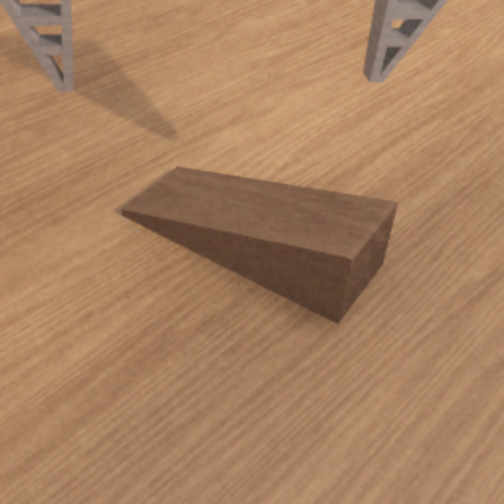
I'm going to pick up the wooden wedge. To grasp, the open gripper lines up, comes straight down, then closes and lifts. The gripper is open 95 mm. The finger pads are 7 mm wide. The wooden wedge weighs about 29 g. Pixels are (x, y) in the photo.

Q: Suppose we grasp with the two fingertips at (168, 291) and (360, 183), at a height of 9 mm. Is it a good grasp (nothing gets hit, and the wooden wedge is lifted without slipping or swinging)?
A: Yes.
